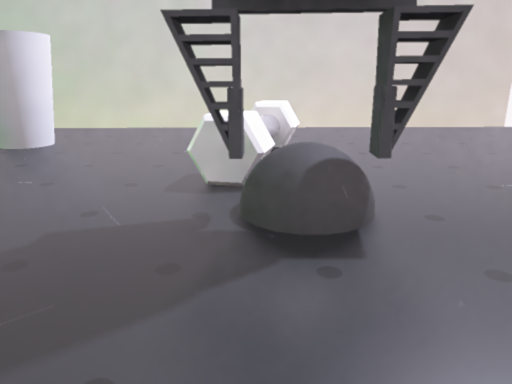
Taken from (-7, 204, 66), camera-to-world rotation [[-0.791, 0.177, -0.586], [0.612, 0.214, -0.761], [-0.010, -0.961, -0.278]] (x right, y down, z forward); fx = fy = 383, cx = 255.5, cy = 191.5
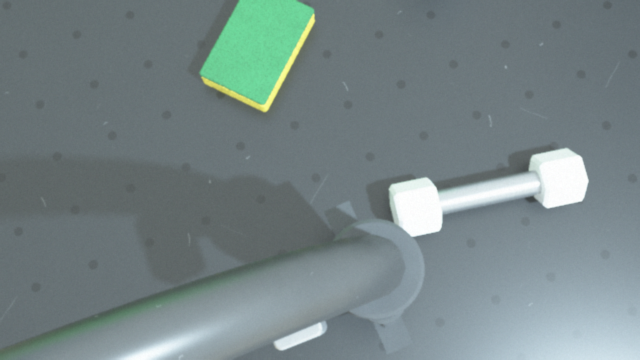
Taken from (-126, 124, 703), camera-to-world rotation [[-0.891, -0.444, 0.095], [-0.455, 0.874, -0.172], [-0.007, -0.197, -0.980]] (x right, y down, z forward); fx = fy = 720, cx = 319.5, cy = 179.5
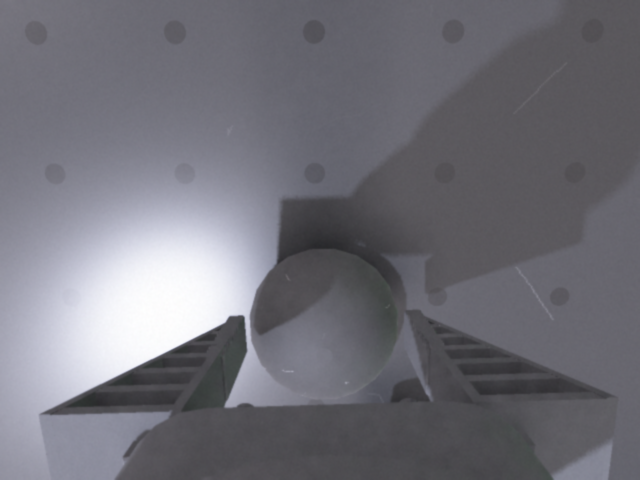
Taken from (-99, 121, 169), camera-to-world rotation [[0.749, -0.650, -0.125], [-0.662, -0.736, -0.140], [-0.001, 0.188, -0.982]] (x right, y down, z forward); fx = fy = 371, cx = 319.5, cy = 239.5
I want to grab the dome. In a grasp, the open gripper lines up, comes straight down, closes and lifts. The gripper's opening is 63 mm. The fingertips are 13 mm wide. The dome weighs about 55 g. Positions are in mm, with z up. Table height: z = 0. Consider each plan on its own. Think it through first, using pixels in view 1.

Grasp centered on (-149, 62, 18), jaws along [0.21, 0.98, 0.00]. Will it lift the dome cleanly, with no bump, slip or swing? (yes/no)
Open fingertips: (277, 163) and (342, 188)
Their height above the table: 18 mm
Way in: a finger hits the dome at (338, 178).
Answer: no

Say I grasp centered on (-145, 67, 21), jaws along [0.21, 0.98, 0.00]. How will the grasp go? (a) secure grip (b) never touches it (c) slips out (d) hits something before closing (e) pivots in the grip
Open fingertips: (277, 159) and (345, 184)
Their height above the table: 21 mm
Way in: clear.
The fingers overlap it by 14 mm from their tips.
They meet a corner or a slope.
That's too steep for friction to hold.
Answer: c
